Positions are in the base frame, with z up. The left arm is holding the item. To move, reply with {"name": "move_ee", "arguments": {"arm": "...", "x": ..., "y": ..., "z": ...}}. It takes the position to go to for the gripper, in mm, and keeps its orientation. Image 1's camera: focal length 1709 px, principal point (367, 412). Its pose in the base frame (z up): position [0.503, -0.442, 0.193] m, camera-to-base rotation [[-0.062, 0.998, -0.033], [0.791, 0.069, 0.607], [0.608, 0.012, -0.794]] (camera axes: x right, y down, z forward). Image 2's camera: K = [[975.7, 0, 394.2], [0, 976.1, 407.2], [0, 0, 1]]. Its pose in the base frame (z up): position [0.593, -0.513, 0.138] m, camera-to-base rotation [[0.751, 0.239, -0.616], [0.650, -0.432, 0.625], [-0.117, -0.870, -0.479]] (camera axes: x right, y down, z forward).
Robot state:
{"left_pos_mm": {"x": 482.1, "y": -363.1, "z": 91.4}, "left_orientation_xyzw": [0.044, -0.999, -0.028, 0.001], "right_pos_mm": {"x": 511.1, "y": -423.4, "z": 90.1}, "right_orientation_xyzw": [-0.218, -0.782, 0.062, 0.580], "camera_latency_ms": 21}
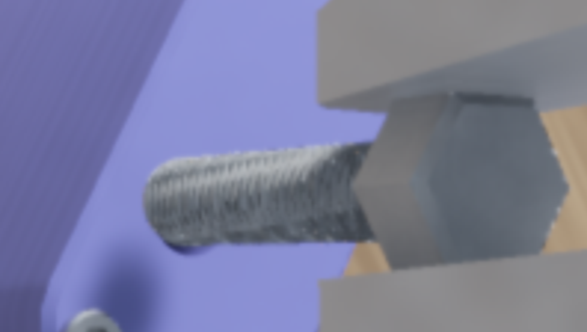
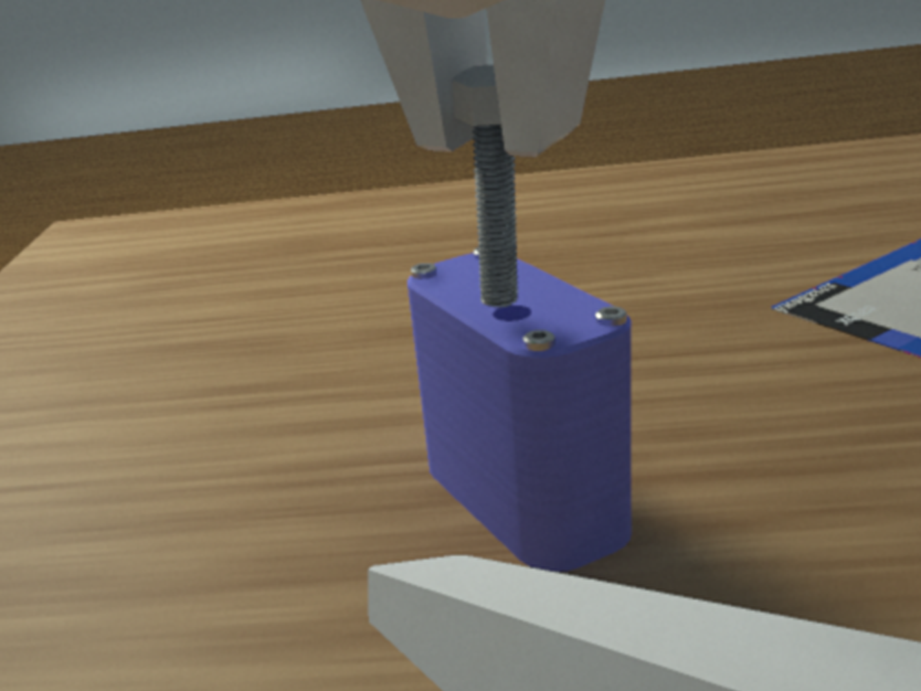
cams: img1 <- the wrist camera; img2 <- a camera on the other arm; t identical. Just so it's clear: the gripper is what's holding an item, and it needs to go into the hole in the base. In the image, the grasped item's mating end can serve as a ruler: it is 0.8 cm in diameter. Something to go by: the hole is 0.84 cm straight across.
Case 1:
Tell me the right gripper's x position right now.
511.1 mm
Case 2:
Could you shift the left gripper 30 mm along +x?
{"name": "move_ee", "arguments": {"arm": "left", "x": 512.1, "y": -363.1, "z": 91.4}}
